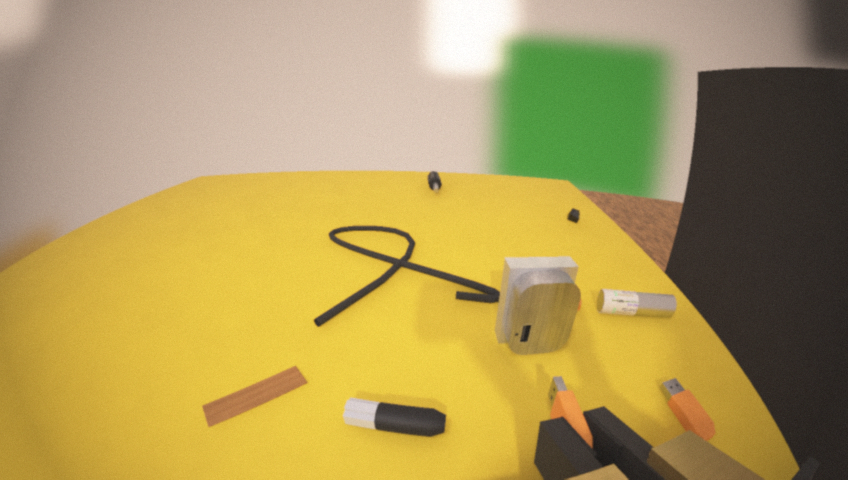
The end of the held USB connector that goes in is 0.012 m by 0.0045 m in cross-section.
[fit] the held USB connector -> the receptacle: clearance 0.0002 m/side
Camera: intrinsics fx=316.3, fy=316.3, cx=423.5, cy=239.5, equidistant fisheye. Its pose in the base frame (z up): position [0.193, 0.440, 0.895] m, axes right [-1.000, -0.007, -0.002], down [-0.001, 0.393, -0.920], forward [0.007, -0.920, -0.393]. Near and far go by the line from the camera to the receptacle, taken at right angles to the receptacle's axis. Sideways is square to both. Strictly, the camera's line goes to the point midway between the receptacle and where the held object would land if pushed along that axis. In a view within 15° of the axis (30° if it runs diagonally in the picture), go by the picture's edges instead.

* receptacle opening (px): (525, 333)
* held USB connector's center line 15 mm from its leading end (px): (562, 407)
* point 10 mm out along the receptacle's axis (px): (530, 345)
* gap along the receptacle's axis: 4.01 cm
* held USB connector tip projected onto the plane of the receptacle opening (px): (532, 333)

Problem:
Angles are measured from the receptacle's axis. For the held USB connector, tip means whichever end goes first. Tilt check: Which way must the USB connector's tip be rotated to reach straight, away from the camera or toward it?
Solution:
The tip must be rotated 9° toward the camera.

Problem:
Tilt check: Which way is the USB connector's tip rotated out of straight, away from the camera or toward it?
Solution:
The tip is rotated 9° away from the camera.

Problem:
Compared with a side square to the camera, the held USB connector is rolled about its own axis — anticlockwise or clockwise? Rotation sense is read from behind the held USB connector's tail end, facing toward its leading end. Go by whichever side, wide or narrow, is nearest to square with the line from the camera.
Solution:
clockwise

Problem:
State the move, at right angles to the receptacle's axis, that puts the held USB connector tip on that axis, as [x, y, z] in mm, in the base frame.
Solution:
[4.3, 0.0, 0.1]

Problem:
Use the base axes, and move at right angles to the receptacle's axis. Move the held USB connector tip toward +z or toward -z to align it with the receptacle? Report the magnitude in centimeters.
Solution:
+z, 0.01 cm

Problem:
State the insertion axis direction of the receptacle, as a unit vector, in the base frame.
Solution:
[0.01, -1.00, 0.00]

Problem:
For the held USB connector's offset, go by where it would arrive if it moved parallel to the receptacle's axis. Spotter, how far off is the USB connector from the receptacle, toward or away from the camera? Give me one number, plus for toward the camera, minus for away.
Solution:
-2.1 mm

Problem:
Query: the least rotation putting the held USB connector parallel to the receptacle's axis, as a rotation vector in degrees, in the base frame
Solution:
[-8, 0, 5]

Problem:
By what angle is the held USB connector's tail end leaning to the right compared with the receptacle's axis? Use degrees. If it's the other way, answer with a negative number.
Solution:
-1
